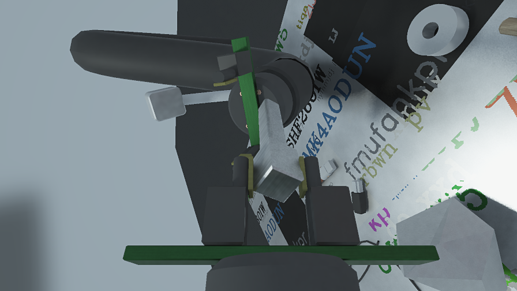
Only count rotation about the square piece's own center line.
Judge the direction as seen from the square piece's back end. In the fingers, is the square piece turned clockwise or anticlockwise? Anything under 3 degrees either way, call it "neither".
clockwise
